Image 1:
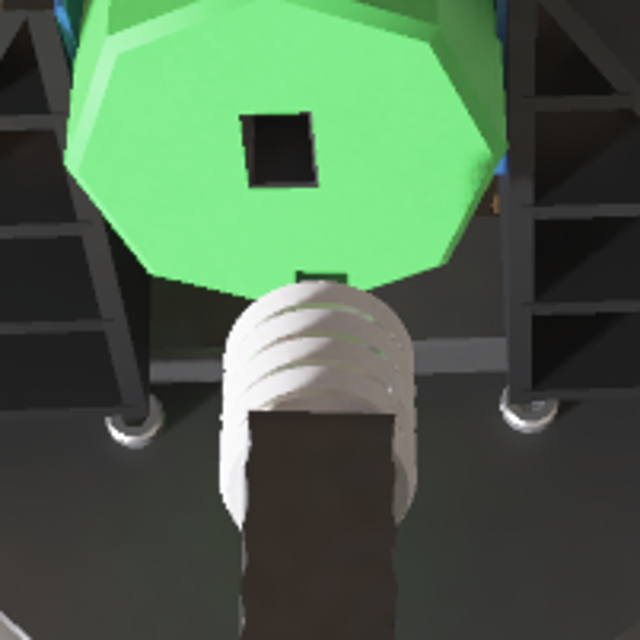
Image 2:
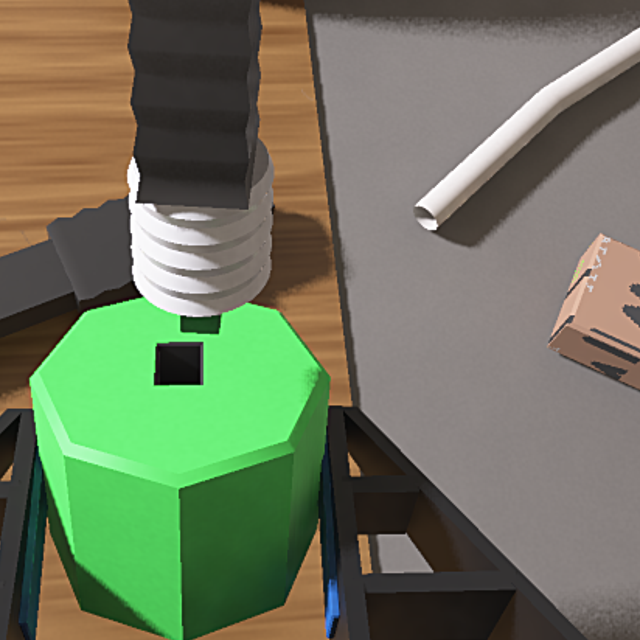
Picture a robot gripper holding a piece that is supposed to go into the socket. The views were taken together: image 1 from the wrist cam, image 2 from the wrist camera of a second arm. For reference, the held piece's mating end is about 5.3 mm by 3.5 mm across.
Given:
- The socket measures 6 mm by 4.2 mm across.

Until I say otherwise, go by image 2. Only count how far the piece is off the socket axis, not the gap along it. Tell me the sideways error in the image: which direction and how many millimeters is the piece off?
Right, 2 mm
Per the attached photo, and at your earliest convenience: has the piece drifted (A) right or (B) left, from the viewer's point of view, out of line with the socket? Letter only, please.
A
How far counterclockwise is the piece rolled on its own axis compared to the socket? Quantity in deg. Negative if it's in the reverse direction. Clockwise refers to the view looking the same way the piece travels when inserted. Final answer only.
-6
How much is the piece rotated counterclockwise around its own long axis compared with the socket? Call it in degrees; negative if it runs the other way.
-6
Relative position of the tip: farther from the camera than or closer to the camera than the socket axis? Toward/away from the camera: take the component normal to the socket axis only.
Closer
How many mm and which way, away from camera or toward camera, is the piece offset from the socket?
4 mm toward the camera.
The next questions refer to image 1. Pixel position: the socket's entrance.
[279, 151]
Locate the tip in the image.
[320, 300]
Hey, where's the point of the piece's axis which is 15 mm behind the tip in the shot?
[318, 478]
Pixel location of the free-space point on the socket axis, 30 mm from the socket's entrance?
[271, 510]
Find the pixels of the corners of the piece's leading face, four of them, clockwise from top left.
[294, 269], [348, 271], [345, 329], [292, 327]
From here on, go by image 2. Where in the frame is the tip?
[202, 316]
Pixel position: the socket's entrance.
[179, 363]
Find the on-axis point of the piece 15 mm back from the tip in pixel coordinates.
[201, 171]
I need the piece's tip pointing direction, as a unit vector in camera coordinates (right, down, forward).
[-0.05, 0.80, 0.60]
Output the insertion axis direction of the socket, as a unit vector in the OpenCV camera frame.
[-0.05, 0.80, 0.60]
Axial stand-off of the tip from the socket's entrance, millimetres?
9 mm
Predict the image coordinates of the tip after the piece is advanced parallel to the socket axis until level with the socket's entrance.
[203, 393]
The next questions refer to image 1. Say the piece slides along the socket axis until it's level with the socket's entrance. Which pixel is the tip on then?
[321, 199]
